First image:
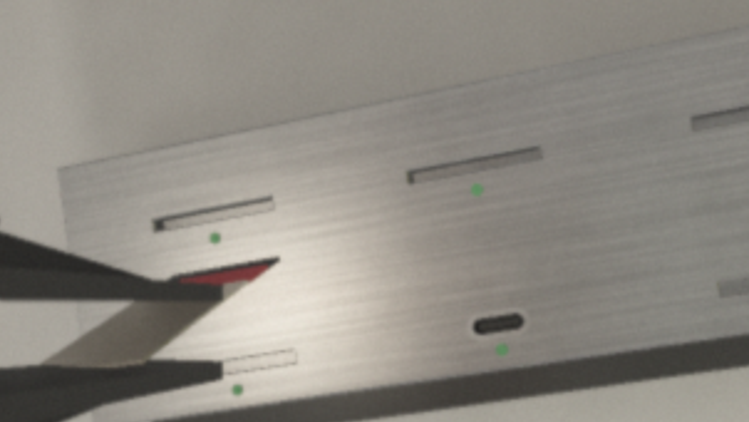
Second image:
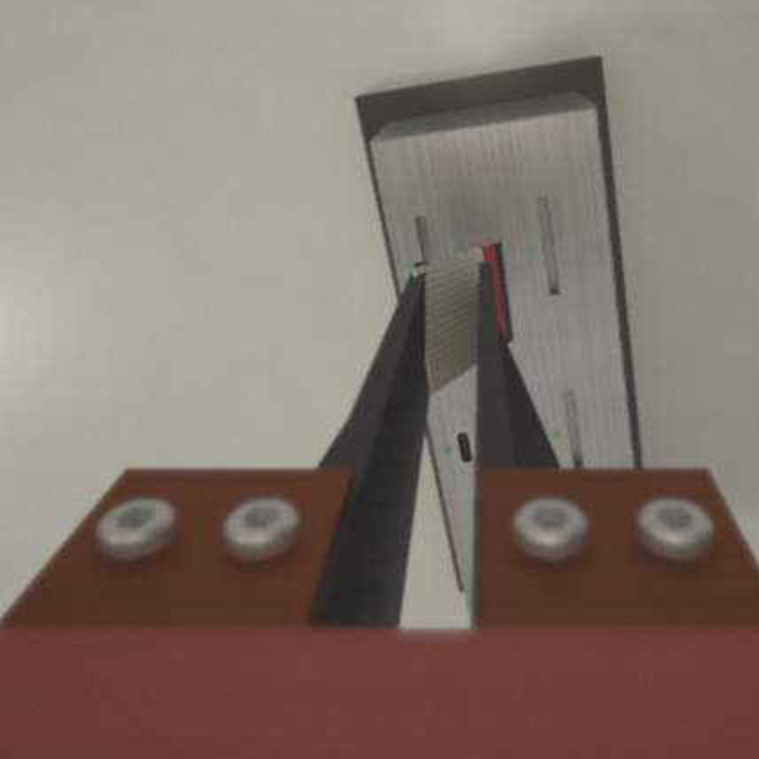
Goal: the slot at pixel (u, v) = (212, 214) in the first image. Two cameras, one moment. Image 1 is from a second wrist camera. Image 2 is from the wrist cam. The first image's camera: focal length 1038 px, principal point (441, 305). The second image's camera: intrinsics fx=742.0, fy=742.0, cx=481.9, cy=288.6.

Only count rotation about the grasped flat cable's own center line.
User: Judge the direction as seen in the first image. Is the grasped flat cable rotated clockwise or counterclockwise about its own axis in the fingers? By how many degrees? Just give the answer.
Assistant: counterclockwise, 8.2°
